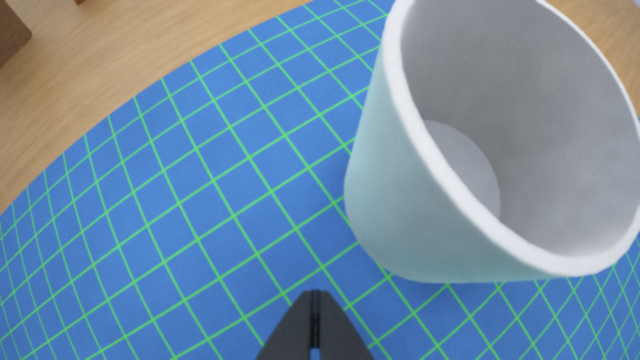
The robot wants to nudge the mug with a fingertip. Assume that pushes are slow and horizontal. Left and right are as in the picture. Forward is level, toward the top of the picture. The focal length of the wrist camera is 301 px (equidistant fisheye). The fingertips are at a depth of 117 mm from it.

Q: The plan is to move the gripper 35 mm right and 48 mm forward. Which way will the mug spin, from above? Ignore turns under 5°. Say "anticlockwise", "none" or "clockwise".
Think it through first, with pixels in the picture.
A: The push goes from (315, 307) to (392, 195).
In the picture, it goes mostly up.
The center of mass is at (477, 166). Projected to the push's height, it's at (448, 188).
The push's line passes left of the center of mass.
Pushing up, left of the center of mass, turns it clockwise.
Answer: clockwise

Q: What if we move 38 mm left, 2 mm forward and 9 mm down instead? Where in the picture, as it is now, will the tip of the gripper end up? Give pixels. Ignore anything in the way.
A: (231, 298)
